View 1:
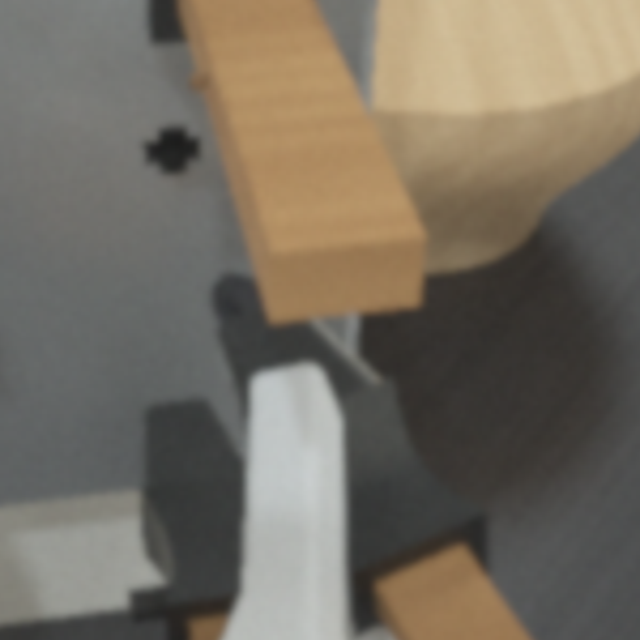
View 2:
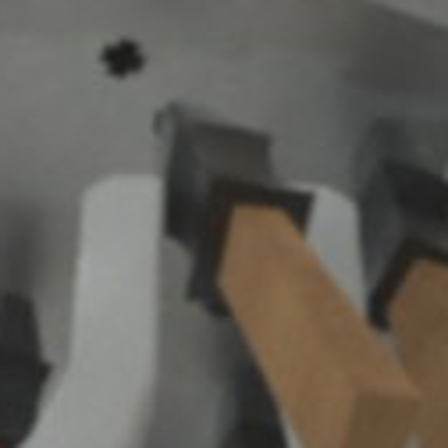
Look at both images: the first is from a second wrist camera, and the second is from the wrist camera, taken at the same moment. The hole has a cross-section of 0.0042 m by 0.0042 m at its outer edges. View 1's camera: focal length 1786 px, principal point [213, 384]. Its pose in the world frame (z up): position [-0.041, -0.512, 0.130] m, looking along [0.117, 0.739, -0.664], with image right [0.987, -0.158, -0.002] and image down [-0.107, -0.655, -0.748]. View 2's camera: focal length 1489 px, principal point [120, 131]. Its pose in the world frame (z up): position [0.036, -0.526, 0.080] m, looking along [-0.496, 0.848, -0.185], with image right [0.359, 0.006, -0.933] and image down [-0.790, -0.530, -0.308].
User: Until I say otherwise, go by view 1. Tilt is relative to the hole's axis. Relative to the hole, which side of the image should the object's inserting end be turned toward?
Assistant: Right
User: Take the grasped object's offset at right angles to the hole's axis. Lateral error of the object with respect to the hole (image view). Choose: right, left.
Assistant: Right
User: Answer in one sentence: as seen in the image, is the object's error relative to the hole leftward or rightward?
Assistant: Its error is rightward.
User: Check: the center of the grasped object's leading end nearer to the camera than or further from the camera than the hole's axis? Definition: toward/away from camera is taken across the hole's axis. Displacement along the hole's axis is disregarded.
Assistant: Further
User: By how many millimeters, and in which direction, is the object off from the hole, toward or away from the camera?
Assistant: 4 mm away from the camera
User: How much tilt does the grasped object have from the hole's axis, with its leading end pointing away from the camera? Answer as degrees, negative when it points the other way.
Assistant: -8
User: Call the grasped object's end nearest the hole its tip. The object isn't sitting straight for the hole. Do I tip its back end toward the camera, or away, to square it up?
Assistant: Toward
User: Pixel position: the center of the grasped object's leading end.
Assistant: [225, 281]
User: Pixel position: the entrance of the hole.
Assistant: [172, 150]
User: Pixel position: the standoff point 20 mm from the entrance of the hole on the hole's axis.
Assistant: [222, 325]
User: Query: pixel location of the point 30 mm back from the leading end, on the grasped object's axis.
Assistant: [436, 605]
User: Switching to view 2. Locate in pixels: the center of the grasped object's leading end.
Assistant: [170, 115]
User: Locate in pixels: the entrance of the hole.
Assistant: [122, 59]
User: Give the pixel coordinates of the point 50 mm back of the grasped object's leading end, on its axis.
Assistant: [348, 407]
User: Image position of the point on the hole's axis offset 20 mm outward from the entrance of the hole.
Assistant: [123, 175]
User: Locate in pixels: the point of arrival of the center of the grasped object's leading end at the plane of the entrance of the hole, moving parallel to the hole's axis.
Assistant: [167, 54]
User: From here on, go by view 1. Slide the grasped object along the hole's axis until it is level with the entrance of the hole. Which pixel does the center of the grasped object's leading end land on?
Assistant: [198, 189]
